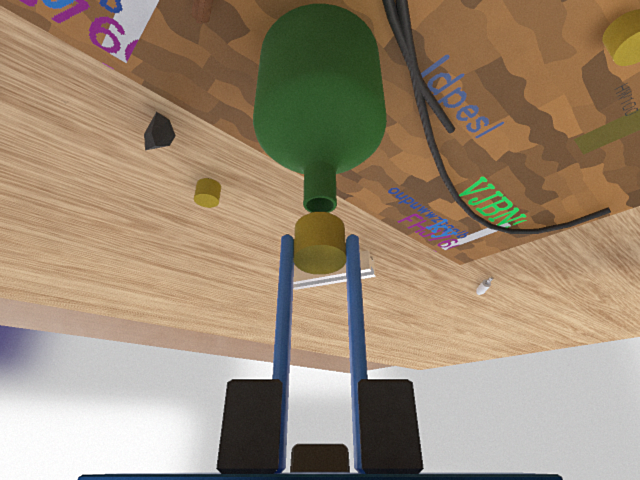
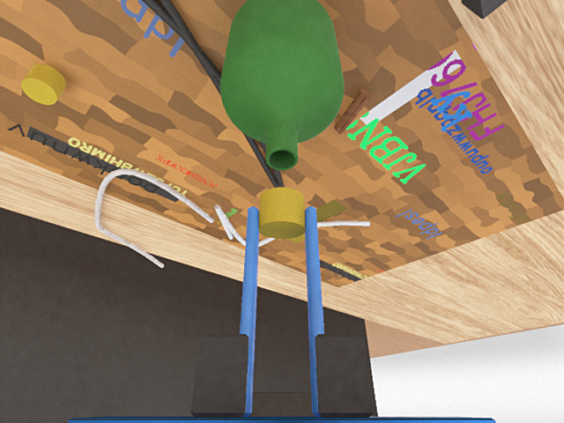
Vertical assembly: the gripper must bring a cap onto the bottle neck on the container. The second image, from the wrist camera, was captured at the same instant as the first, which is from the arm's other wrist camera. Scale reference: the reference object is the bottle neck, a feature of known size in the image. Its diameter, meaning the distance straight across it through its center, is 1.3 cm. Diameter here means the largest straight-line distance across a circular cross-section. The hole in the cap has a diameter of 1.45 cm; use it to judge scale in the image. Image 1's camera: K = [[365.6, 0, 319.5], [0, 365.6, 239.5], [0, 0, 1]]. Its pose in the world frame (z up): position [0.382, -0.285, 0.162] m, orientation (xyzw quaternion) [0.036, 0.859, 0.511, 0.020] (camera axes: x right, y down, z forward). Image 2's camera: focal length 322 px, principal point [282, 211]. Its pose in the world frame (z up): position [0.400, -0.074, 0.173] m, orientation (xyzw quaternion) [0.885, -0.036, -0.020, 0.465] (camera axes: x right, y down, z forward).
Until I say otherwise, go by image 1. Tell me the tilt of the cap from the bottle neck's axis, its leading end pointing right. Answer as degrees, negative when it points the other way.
0

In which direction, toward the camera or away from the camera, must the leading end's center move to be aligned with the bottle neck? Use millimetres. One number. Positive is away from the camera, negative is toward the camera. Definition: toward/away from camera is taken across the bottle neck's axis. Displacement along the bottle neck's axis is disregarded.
6.9

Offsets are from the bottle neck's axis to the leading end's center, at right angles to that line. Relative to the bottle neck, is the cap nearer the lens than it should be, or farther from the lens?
Nearer

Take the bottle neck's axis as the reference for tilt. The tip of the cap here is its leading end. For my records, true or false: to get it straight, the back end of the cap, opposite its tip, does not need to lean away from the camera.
False

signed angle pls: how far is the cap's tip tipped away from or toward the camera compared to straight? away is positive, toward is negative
+9°

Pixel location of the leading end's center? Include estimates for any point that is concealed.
[319, 227]

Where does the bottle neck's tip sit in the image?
[320, 205]

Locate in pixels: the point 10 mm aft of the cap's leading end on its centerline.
[320, 251]

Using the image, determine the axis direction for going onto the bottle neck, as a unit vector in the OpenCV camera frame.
[0.00, -0.88, 0.48]

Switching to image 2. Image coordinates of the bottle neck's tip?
[281, 159]

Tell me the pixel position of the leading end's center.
[282, 198]

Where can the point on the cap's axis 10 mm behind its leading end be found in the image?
[281, 221]

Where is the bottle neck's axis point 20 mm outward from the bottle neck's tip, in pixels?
[281, 200]

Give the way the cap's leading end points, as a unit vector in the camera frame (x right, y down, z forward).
[0.01, -0.90, 0.44]

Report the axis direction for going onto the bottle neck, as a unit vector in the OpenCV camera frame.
[0.00, -0.82, 0.57]

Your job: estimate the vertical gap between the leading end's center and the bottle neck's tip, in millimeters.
13.9

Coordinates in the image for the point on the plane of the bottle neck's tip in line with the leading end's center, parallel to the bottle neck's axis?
[282, 171]

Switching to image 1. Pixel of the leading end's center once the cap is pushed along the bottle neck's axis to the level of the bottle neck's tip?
[319, 195]
